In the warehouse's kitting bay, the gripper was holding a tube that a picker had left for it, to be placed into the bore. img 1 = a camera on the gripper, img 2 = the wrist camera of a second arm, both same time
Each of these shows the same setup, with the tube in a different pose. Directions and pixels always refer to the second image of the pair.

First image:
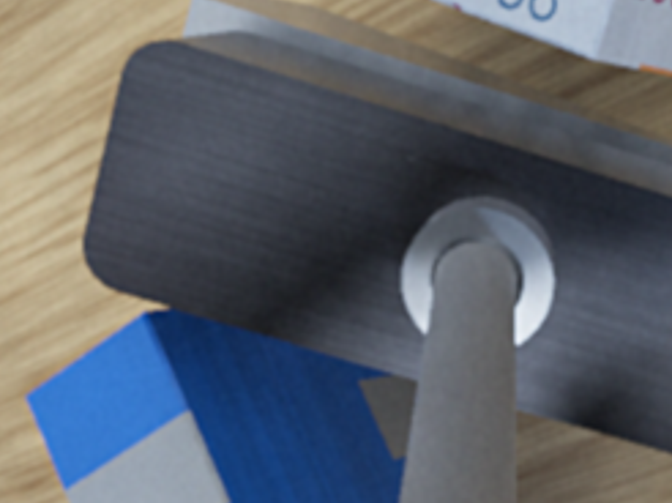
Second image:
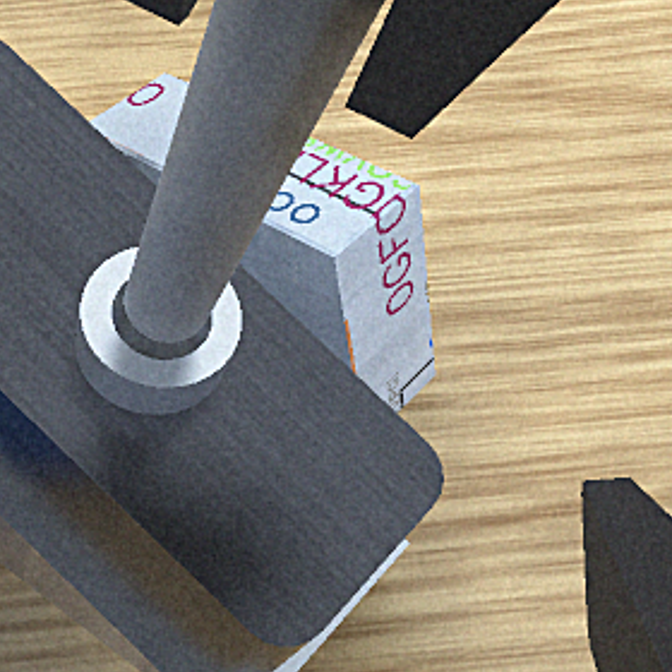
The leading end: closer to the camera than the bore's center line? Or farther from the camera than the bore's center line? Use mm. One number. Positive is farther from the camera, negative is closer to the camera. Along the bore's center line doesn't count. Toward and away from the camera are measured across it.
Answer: 0.6

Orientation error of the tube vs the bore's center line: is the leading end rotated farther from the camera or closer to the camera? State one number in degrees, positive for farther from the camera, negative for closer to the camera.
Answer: 9
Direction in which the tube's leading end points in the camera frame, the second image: [-0.35, 0.29, 0.89]

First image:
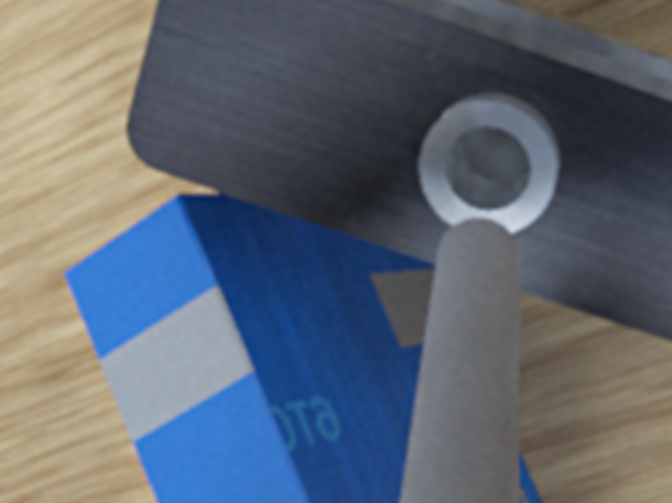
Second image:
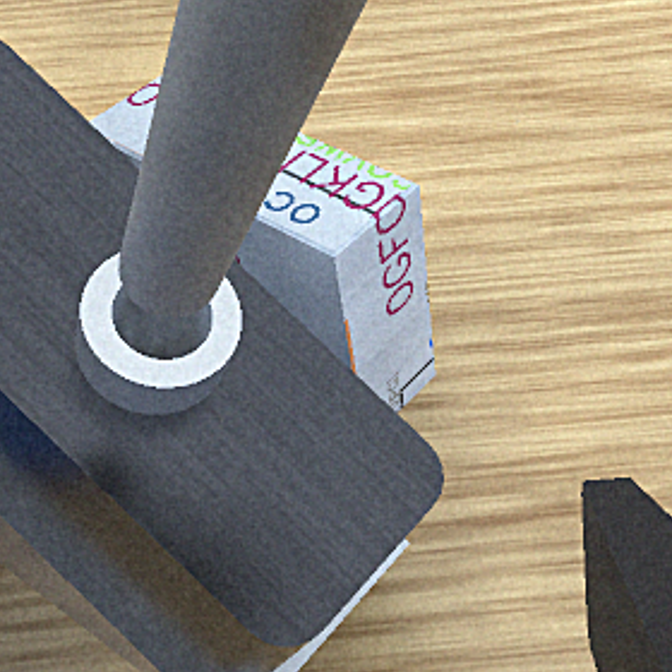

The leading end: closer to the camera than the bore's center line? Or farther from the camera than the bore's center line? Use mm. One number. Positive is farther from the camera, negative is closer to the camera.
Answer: -7.1

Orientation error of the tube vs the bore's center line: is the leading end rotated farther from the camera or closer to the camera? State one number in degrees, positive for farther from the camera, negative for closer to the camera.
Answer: 10
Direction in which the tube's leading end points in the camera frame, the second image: [-0.33, 0.27, 0.90]
